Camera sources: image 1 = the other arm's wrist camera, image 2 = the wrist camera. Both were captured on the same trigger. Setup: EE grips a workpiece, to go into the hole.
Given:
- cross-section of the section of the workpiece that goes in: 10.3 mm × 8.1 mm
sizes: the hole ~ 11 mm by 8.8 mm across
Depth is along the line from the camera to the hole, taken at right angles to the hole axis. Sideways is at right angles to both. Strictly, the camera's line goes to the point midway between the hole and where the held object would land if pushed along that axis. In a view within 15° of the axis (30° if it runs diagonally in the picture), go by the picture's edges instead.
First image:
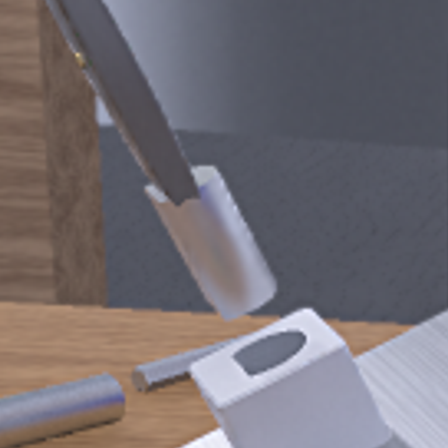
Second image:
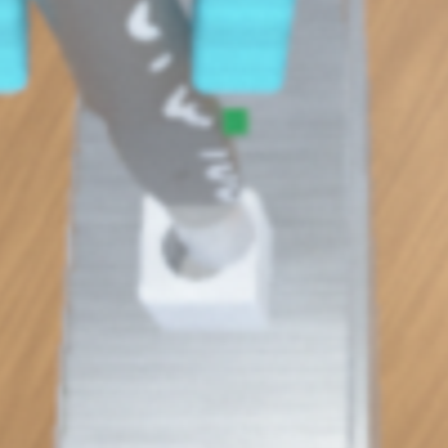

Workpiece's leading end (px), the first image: (239, 302)
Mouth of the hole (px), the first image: (264, 353)
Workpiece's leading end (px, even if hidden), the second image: (219, 234)
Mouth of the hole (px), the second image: (198, 245)
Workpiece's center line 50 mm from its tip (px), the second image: (151, 92)
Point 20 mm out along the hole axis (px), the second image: (172, 198)
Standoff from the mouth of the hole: 6.3 mm
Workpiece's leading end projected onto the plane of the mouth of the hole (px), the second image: (226, 248)
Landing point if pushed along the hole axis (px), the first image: (260, 342)
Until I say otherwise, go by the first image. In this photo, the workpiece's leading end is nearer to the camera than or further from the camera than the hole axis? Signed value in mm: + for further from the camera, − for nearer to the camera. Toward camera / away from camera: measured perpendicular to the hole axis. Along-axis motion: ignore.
4.2
